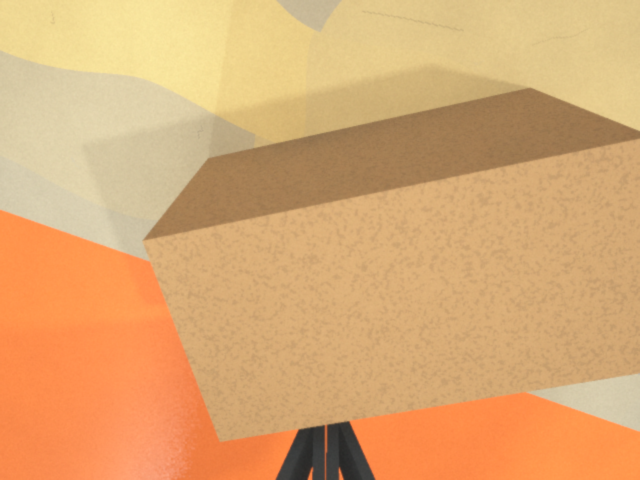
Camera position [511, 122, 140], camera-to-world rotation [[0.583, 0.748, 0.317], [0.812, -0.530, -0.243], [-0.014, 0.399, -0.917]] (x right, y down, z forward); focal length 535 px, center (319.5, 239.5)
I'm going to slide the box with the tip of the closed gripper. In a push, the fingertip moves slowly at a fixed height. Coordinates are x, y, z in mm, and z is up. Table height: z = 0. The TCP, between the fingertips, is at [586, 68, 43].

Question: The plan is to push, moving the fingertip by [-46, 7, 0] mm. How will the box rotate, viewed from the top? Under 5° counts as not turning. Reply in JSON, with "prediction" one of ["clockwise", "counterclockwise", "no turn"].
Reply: {"prediction": "clockwise"}

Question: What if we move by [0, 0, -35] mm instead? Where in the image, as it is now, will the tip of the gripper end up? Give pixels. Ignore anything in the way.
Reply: [326, 345]
